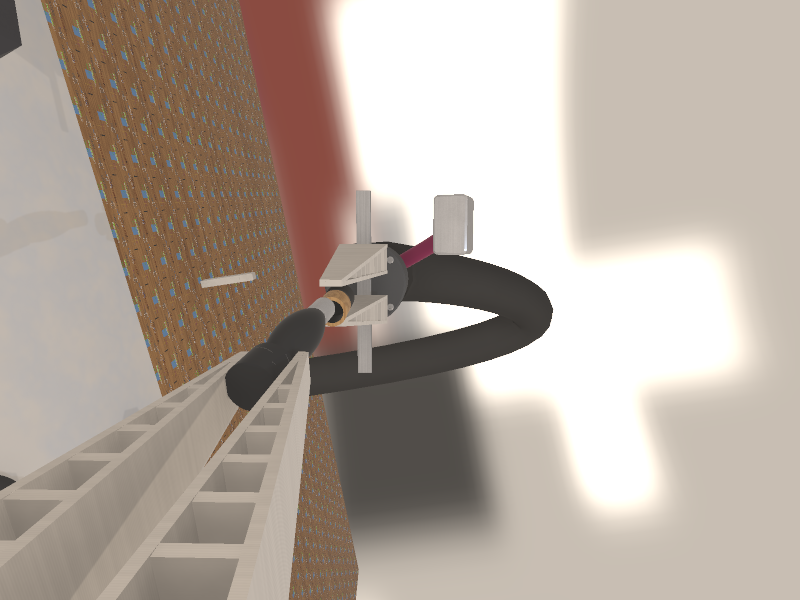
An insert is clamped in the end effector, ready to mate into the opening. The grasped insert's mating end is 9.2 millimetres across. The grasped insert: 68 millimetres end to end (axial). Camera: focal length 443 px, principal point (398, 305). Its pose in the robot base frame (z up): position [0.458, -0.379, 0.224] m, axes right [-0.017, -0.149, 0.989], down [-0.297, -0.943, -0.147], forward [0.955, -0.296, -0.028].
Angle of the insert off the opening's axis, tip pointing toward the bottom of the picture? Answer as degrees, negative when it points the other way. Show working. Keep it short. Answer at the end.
Tip at (324, 307)
50 mm back along its center line: (276, 359)
If it were straight, that would be at (289, 359)
The difference has a component of 0.1 px toward the bottom of the picture
At about 3.03 px/mm, that's 0.1 / 3.03 = 0.0 mm
Its back end leans asin(0.0 / 50) = 0° that way
So: 0
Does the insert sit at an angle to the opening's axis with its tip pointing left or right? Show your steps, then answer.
Tip at (324, 307)
50 mm back along its center line: (276, 359)
If it were straight, that would be at (289, 359)
The difference has a component of 12.8 px left
At about 3.26 px/mm, that's 12.8 / 3.26 = 3.9 mm
Its back end leans asin(3.9 / 50) = 4° that way, so its tip points right
So: right
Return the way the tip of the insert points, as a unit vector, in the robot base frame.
[0.99, -0.01, 0.15]
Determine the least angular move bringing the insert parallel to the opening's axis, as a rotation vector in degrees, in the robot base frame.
[0, 4, 1]
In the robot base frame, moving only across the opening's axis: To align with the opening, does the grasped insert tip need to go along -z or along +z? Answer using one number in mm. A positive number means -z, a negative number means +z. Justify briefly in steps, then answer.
Move right ≈ 0.1 mm, along [-0.07, -0.15, 0.99]
Move toward the bottom of the picture ≈ 5.9 mm, along [0.01, -0.99, -0.15]
z: 0.1 × 0.99 + 5.9 × -0.15 = -0.8 mm
So: 0.8
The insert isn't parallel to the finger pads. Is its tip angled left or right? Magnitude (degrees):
right, 6°
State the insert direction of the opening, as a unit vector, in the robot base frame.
[1.00, 0.00, 0.07]
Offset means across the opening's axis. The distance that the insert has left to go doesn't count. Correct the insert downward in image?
Yes
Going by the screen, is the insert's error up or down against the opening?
The error is up on the screen.
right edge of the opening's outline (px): (343, 312)
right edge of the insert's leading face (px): (334, 308)
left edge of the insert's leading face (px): (314, 307)
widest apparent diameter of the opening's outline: 24 px
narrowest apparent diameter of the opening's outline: 22 px
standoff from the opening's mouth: 12.1 mm
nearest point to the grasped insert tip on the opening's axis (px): (325, 321)
